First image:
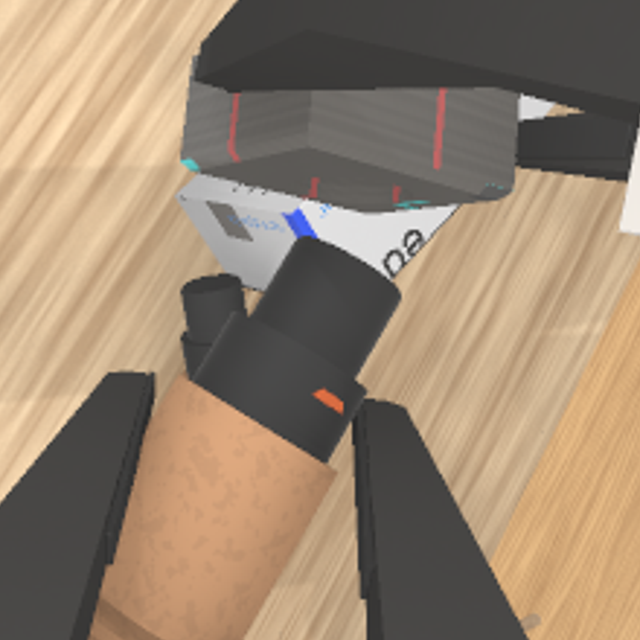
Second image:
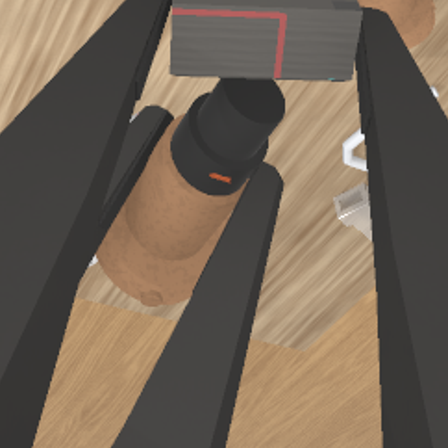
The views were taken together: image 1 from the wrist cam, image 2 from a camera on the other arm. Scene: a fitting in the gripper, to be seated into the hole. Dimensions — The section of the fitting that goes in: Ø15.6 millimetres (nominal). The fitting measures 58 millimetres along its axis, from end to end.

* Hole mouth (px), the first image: (351, 191)
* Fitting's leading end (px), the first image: (350, 265)
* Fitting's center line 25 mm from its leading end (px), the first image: (250, 434)
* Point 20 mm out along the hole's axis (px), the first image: (338, 338)
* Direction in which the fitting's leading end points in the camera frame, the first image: [0.52, -0.84, 0.13]
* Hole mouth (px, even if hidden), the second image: (268, 40)
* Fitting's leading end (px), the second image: (254, 93)
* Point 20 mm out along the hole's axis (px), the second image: (260, 118)
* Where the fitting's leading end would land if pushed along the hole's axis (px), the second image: (258, 49)
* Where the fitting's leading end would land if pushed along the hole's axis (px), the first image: (357, 185)

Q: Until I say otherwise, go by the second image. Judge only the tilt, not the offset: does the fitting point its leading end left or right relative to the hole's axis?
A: Right

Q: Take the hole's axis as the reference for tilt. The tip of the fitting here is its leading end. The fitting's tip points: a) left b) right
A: b

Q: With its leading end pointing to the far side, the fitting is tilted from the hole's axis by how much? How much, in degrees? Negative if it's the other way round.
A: -10

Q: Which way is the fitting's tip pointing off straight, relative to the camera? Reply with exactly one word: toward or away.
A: toward

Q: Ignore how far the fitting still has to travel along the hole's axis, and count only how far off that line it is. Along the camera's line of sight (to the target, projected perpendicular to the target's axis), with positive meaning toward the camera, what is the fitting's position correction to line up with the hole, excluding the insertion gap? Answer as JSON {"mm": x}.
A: {"mm": -4.0}

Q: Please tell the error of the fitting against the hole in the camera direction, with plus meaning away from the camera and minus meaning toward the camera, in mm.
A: -4.0 mm

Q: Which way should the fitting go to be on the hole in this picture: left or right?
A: right

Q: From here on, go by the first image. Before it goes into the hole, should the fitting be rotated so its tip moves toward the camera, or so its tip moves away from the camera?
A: It should be rotated so its tip moves toward the camera.

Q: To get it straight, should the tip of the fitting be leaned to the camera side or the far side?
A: Lean it 4° to the camera side.
